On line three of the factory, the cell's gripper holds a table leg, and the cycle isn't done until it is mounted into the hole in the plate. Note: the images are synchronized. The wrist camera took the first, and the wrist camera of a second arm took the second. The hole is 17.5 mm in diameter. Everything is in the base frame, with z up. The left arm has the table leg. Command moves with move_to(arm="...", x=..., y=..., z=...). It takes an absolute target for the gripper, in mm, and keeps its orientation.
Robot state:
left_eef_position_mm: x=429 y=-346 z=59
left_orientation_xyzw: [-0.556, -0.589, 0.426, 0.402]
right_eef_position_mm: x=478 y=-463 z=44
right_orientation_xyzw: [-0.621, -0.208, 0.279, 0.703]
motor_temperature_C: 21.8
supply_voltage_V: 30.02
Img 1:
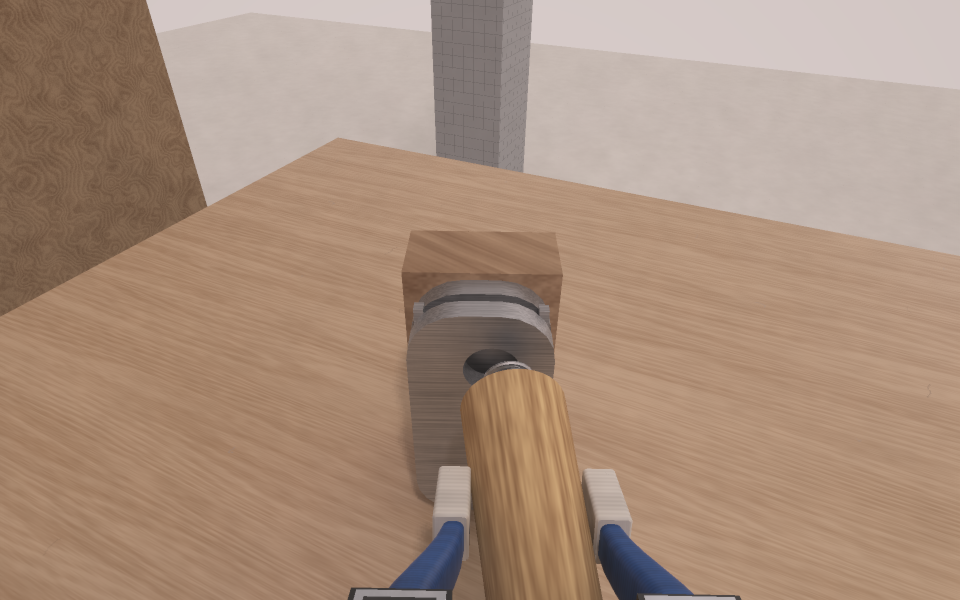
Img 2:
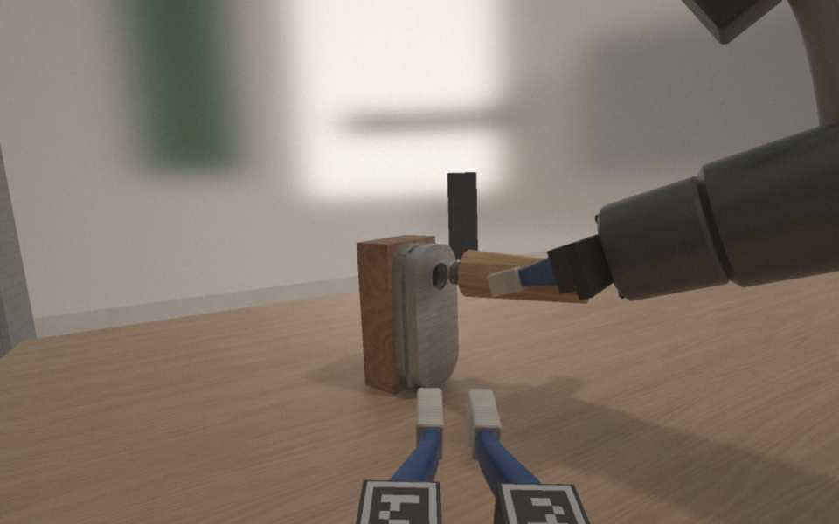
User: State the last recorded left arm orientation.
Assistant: [-0.556, -0.589, 0.426, 0.402]
